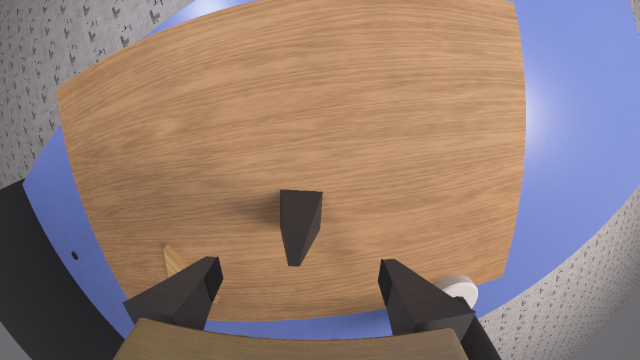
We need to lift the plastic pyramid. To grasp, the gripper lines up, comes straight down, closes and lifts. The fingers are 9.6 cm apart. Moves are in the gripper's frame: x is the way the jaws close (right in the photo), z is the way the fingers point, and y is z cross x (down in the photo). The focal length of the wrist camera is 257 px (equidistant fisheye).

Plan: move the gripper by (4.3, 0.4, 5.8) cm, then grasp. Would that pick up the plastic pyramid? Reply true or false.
false

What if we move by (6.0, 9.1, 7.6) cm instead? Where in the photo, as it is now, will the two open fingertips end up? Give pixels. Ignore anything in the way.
(317, 294) and (407, 290)

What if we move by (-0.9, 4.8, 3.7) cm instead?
(235, 285) and (351, 288)

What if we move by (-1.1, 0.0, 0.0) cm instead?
(205, 266) and (361, 271)

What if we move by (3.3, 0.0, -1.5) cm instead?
(269, 287) and (438, 281)

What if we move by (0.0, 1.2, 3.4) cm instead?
(237, 253) and (367, 254)

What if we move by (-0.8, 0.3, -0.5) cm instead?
(207, 275) and (367, 279)

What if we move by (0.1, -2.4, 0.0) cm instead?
(216, 234) and (386, 236)

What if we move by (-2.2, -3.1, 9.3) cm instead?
(227, 175) and (334, 175)
